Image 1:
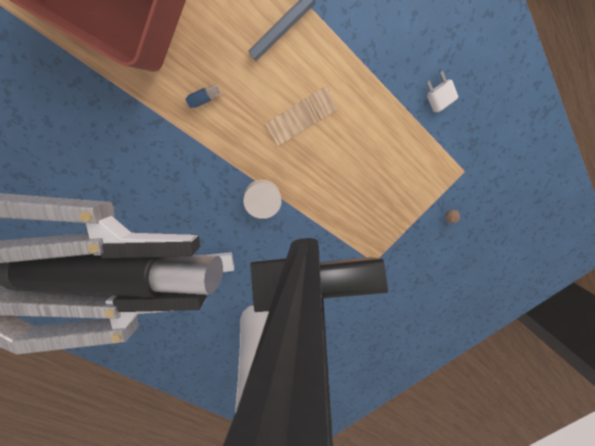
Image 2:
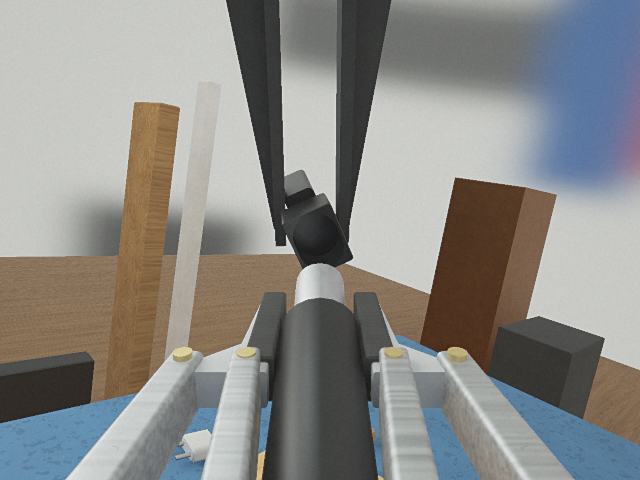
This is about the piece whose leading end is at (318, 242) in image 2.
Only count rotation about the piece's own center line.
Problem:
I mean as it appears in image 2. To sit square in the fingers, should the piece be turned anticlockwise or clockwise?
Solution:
clockwise
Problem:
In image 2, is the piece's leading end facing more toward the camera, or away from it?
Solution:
toward
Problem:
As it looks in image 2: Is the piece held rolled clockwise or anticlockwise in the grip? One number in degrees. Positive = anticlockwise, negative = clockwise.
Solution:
23
